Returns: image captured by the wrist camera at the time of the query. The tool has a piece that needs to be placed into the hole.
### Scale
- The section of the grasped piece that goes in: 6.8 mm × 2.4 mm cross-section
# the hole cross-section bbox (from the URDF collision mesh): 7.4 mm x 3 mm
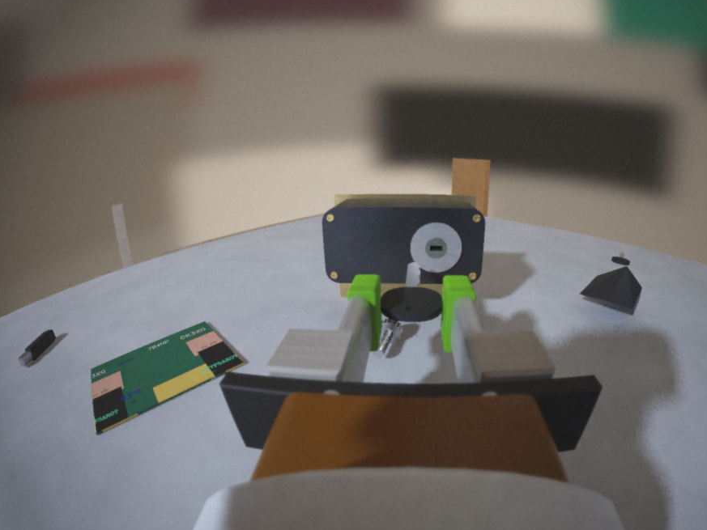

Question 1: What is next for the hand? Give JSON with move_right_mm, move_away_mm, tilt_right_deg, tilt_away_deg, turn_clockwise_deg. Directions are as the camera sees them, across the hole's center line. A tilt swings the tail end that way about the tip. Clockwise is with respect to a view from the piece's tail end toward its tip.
{"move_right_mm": 13.1, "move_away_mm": -3.6, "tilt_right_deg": 2, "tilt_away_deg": -1, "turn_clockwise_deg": 0}
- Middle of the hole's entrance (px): (436, 248)
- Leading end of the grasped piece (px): (414, 264)
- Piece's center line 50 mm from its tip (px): (411, 306)
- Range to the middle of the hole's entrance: 18.7 cm
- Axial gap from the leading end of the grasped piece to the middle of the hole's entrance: 13.7 mm
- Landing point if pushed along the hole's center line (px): (414, 256)
